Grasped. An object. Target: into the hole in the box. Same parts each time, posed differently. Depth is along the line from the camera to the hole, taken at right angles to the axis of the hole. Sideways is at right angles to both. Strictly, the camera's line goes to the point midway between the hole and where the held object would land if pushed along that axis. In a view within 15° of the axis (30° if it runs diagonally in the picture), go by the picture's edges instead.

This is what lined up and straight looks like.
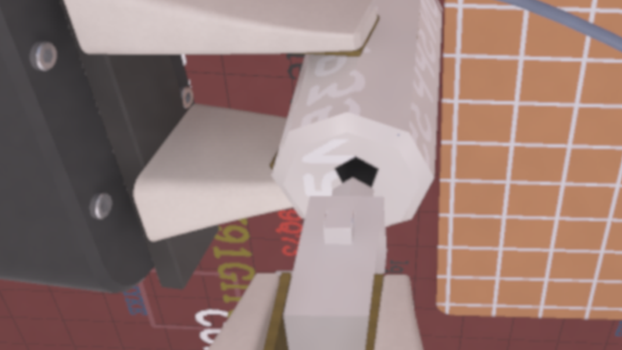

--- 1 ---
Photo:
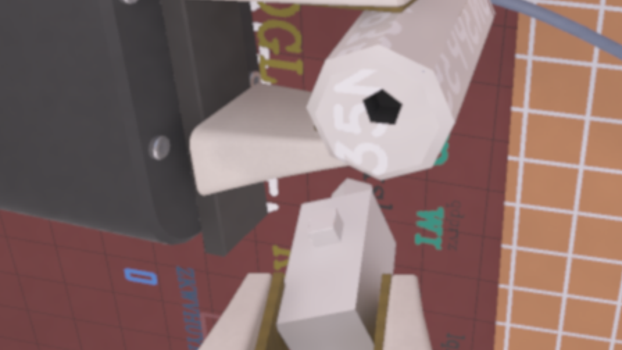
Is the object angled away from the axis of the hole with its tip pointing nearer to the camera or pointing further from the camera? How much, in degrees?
5° nearer

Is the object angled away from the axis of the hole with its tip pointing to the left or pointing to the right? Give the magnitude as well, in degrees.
13° left

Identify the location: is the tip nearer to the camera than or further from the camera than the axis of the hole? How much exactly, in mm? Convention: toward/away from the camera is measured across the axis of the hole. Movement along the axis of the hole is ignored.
6 mm further

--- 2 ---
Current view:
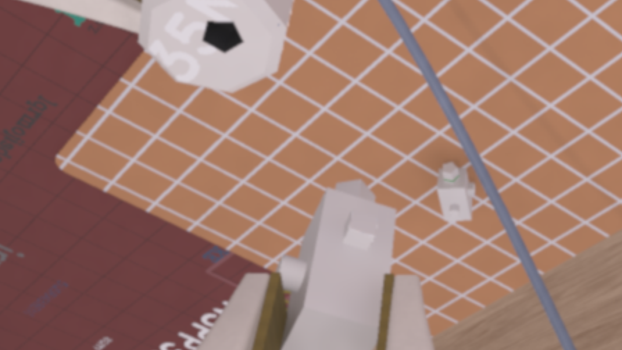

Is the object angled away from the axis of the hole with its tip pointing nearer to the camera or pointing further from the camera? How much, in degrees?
2° further

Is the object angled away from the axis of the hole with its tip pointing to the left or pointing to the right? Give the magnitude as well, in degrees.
3° right

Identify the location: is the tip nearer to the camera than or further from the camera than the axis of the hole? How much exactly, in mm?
4 mm further
